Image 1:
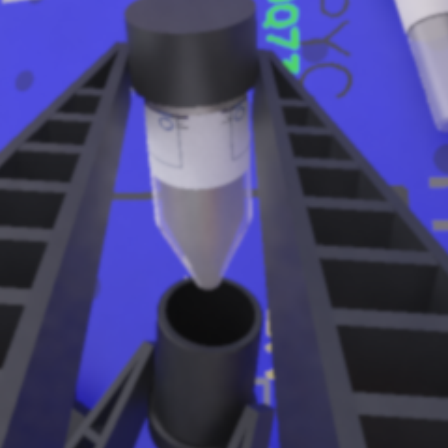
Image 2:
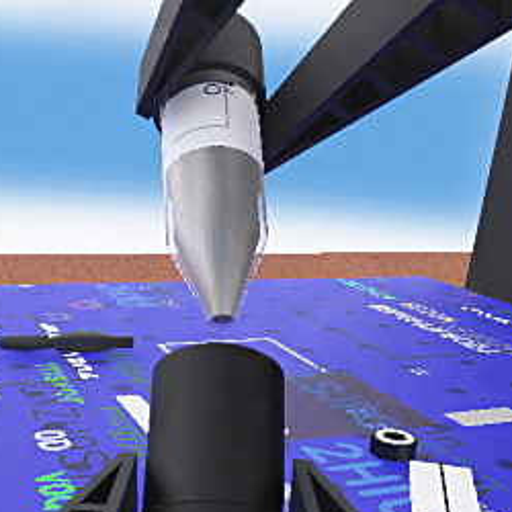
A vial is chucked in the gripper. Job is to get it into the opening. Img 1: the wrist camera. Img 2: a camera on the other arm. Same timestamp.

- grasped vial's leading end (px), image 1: [208, 280]
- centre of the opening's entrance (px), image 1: [210, 310]
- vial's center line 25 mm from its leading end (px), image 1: [202, 189]
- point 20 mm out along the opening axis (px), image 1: [215, 243]
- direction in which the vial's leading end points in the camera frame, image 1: [0.07, 0.91, 0.42]
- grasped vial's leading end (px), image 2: [222, 321]
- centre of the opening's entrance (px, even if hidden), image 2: [218, 377]
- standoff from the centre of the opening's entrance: 11 mm
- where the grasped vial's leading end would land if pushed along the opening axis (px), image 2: [219, 371]
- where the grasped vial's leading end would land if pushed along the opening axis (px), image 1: [205, 317]
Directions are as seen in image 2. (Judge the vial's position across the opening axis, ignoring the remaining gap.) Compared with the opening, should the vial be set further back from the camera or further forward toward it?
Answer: Further back
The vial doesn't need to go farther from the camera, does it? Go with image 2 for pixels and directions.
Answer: Yes, it does.
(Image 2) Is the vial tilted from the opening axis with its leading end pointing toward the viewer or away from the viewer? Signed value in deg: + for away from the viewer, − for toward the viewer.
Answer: 4
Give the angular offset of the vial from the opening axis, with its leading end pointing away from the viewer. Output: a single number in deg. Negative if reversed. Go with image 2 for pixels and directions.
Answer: 4
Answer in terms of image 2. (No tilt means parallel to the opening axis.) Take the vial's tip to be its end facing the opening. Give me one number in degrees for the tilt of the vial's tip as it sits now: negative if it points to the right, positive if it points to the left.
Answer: -5°
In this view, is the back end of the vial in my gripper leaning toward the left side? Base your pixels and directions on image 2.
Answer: Yes
